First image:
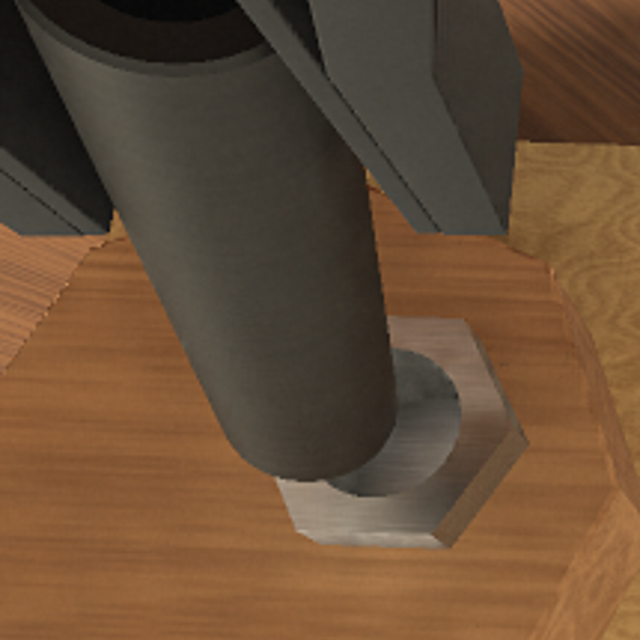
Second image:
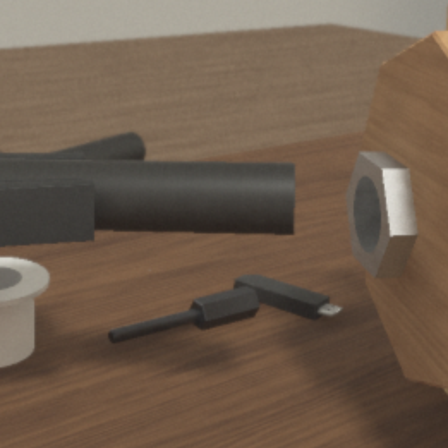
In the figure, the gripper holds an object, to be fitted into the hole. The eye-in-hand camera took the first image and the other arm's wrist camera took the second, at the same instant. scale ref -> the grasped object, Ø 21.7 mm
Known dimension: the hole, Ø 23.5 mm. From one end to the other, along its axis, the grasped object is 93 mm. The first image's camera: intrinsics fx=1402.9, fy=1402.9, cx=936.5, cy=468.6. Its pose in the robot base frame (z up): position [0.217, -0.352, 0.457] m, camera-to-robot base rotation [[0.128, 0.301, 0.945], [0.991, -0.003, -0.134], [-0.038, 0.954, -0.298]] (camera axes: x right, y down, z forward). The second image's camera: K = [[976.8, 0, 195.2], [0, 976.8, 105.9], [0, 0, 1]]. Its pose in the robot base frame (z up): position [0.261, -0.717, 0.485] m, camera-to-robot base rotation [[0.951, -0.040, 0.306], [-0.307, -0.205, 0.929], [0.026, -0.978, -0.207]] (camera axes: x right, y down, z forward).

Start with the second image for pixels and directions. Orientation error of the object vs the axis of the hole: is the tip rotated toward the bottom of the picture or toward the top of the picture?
down
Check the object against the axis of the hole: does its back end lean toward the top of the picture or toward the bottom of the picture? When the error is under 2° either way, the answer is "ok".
up
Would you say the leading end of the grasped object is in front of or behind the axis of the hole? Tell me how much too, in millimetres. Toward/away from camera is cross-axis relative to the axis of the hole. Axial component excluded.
in front, 2 mm
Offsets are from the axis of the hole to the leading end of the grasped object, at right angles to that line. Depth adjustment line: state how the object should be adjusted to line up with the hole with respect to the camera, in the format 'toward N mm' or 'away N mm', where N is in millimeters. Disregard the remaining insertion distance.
away 2 mm
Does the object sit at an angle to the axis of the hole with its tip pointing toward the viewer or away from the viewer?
toward
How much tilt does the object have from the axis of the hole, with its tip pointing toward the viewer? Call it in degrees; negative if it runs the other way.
17
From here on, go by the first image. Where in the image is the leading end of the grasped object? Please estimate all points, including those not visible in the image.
[310, 403]
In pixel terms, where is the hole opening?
[381, 421]
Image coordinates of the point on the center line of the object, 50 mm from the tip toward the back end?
[255, 223]
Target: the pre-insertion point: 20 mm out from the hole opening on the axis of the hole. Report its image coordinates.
[325, 372]
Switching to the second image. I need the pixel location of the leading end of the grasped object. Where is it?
[294, 198]
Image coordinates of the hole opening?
[366, 214]
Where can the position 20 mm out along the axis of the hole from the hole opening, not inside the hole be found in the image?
[304, 216]
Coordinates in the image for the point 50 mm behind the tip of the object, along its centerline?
[130, 195]
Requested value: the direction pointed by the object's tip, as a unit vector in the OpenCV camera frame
[0.99, 0.01, -0.11]
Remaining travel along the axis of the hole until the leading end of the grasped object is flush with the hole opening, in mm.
23 mm
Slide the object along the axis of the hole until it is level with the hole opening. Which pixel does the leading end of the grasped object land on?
[367, 196]
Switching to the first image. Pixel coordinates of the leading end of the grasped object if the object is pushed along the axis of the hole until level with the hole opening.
[377, 457]
